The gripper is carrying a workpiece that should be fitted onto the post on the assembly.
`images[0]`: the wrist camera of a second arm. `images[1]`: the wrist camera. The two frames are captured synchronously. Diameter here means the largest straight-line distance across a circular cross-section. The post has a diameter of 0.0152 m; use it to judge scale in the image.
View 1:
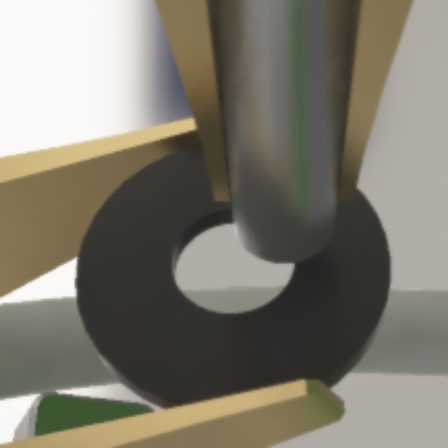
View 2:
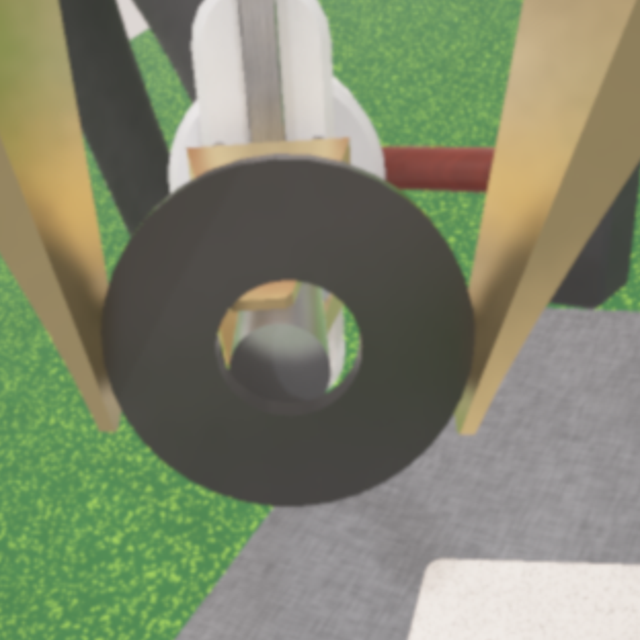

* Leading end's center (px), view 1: [233, 258]
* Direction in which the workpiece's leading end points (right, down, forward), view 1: [-0.01, -0.62, -0.79]
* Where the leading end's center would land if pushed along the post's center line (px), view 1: [230, 231]
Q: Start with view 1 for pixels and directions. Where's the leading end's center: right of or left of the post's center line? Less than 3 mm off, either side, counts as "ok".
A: Left
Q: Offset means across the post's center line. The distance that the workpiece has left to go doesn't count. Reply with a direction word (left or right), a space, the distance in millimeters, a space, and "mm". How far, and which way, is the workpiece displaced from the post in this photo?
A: left 8.0 mm
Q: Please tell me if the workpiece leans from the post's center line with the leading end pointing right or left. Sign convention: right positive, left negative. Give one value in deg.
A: -1
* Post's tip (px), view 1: [284, 220]
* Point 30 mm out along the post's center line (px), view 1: [284, 317]
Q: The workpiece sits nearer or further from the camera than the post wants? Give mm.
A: Nearer, 1.5 mm.
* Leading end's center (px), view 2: [289, 339]
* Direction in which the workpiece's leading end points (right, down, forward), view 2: [-0.02, -0.46, 0.89]
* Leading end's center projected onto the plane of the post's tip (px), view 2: [289, 321]
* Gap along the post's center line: 0.0075 m
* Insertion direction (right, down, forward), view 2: [-0.02, -0.45, 0.89]
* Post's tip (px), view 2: [279, 372]
